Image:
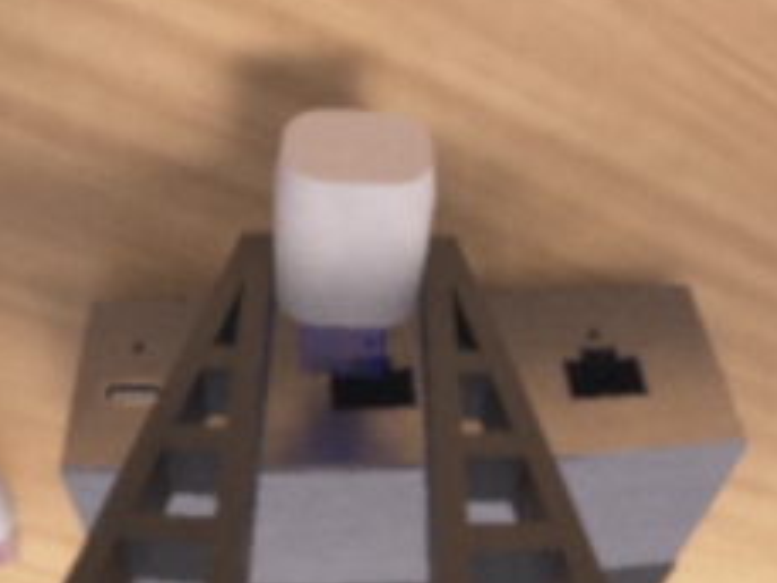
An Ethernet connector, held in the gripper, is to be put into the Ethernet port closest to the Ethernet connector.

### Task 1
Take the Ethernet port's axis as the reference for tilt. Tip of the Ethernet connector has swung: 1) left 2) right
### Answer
1

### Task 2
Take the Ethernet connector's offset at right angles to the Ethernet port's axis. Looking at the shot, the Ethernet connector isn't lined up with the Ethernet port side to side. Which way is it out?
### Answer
Left

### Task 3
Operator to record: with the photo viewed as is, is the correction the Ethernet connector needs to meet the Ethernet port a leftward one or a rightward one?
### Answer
Rightward

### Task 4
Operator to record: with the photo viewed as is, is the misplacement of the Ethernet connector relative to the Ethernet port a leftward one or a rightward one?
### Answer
Leftward
